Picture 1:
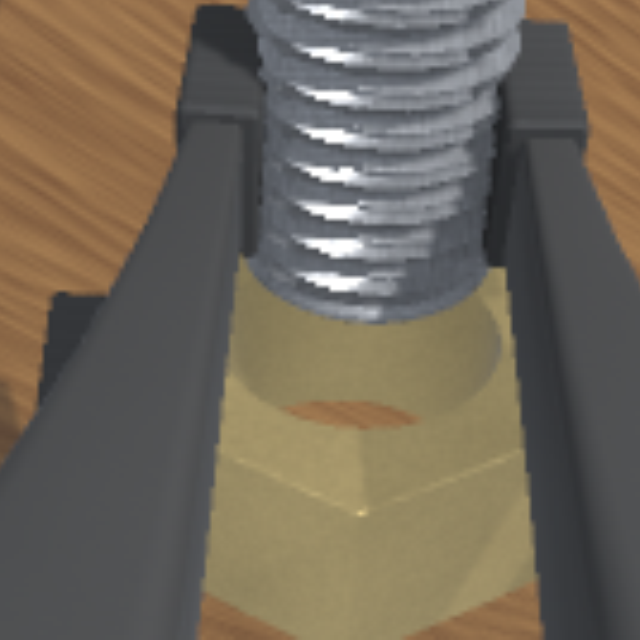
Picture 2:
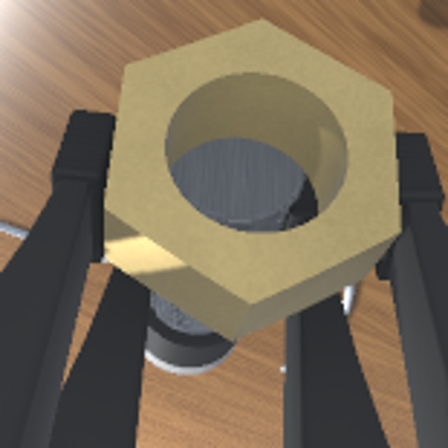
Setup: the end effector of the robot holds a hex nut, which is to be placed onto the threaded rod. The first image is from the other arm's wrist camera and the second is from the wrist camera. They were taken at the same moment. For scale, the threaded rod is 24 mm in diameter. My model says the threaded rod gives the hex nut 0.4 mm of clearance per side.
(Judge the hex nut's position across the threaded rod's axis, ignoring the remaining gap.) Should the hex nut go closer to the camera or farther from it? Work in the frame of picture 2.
Farther

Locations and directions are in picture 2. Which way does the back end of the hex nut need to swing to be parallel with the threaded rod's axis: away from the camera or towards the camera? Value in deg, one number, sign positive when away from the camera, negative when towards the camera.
-1

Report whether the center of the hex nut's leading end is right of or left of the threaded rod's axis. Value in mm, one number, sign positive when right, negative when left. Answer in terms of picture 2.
2.7

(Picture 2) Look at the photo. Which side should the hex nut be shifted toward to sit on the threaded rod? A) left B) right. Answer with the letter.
A
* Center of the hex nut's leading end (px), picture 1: (359, 333)
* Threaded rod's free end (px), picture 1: (366, 252)
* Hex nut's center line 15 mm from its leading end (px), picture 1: (349, 447)
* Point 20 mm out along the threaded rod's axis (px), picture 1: (354, 403)
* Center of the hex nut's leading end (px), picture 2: (239, 206)
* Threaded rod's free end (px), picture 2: (237, 155)
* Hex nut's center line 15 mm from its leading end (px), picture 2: (252, 166)
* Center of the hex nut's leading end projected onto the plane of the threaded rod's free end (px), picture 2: (237, 211)
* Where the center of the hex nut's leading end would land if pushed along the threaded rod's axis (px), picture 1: (360, 317)
